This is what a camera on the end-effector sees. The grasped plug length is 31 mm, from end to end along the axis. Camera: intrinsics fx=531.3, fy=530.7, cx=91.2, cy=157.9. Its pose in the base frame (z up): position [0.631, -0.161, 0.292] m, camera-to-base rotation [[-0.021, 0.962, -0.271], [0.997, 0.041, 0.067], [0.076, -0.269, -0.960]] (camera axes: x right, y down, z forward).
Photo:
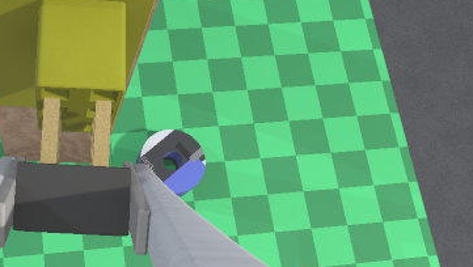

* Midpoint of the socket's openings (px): (77, 112)
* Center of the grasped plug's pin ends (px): (77, 112)
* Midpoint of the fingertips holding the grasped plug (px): (73, 175)
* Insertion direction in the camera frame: [0.02, -0.96, 0.27]
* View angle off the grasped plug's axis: 77 degrees
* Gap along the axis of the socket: 2.1 mm
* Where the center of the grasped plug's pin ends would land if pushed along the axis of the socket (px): (77, 105)
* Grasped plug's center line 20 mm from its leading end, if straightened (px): (75, 188)

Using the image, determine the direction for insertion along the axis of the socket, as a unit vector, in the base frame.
[-1.00, 0.00, 0.00]

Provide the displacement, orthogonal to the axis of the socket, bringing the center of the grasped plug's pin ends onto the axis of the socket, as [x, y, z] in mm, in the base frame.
[0.0, 0.2, -5.4]

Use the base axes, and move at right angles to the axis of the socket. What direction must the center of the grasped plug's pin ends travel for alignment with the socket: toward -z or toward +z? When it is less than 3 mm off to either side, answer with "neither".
-z

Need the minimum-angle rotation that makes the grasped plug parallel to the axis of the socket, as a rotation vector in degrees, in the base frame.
[0, -7, 1]

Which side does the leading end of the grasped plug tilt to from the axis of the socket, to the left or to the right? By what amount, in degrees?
1 degree right

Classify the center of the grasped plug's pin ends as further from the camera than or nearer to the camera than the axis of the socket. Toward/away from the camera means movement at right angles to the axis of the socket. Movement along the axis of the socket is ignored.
Nearer

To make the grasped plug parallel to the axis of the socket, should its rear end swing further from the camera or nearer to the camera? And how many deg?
7 degrees nearer

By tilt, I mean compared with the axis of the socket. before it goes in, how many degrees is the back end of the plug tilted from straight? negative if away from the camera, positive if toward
-7°
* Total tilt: 8 degrees
